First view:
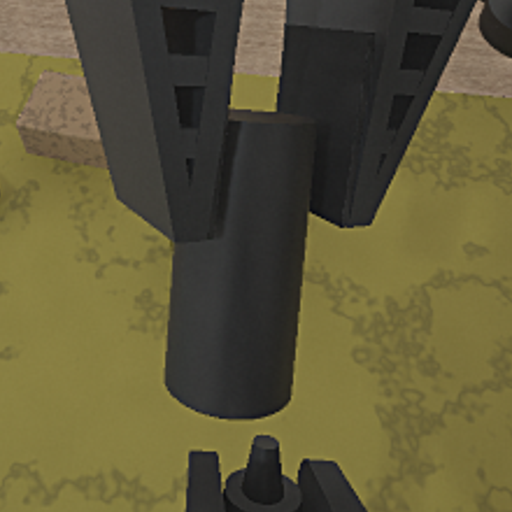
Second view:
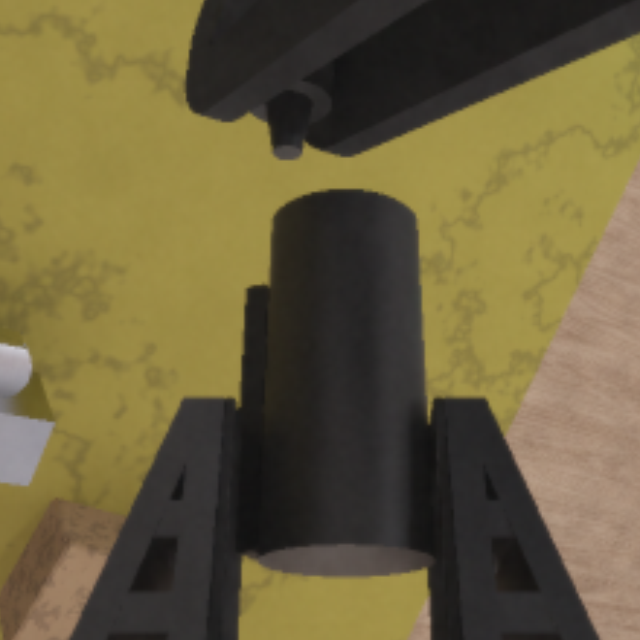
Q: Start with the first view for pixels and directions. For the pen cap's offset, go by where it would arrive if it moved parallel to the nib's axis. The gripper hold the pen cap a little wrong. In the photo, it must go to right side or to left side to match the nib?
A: Right side
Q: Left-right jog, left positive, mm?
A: -5.4 mm
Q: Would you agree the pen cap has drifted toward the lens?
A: Yes
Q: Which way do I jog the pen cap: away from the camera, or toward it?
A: away
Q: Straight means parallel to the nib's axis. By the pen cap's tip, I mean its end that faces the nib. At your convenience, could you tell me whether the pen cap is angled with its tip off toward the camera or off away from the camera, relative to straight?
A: Away
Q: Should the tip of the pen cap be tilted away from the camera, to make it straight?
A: No
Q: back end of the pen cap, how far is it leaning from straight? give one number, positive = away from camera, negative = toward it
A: -2°
